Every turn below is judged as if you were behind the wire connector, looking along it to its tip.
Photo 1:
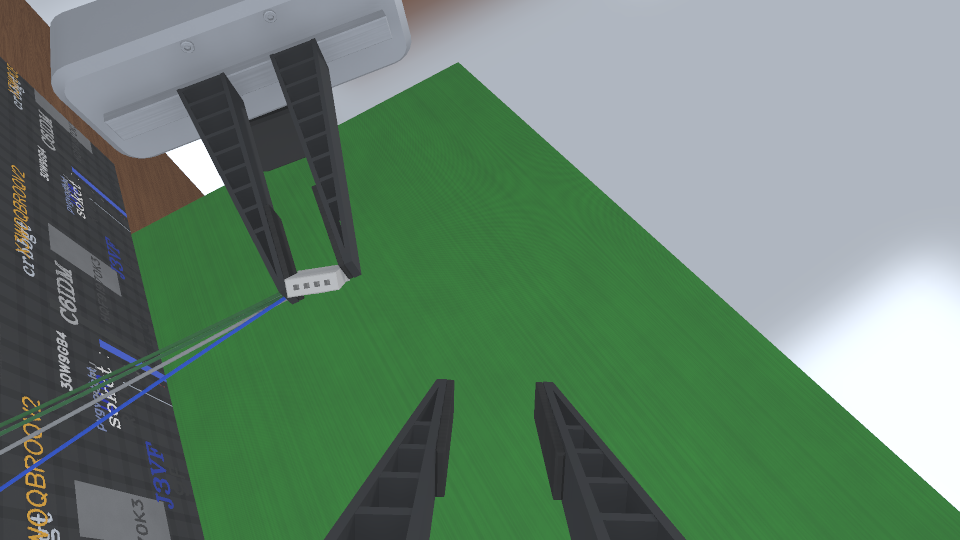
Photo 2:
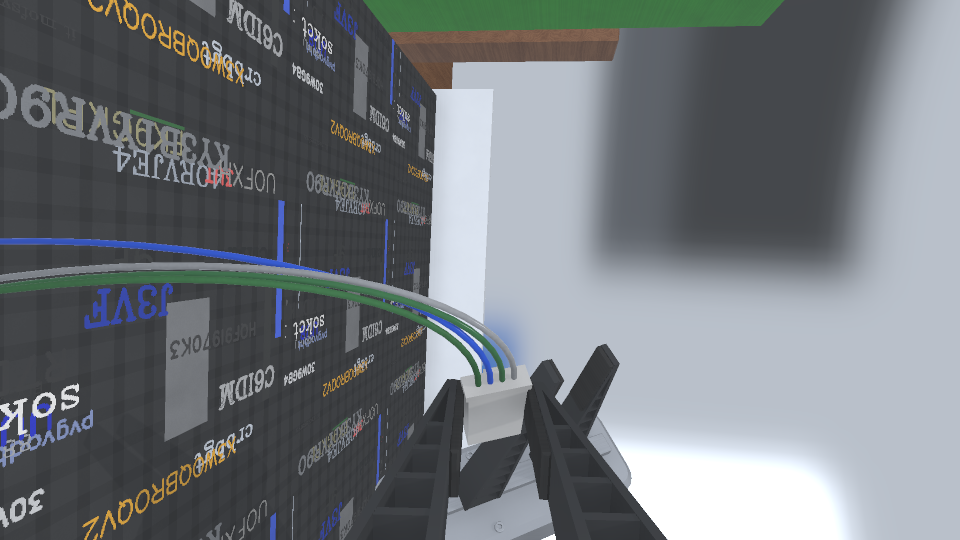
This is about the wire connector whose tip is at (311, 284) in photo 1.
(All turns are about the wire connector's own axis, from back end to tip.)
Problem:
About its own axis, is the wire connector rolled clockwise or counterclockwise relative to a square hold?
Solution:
Counterclockwise
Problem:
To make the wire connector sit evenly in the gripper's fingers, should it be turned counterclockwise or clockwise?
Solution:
Clockwise
